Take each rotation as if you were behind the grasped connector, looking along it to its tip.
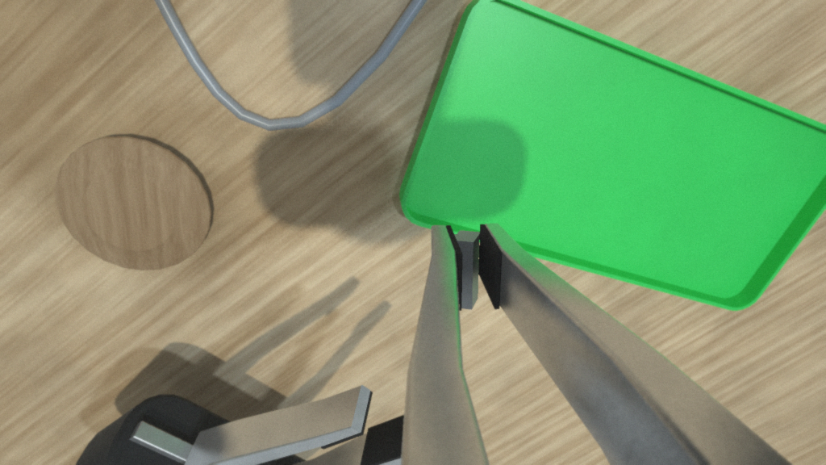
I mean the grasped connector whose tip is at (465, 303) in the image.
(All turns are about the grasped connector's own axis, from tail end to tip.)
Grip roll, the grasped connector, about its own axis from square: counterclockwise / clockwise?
clockwise
